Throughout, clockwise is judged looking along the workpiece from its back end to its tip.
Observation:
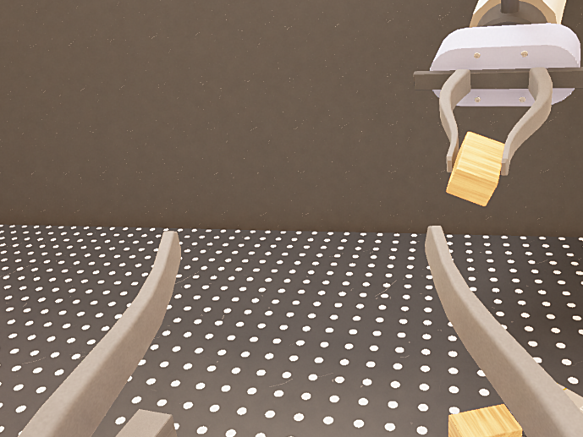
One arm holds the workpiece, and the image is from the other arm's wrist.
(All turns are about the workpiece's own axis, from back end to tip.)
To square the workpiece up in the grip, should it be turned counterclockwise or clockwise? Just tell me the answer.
Clockwise
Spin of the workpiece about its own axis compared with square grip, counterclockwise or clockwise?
Counterclockwise
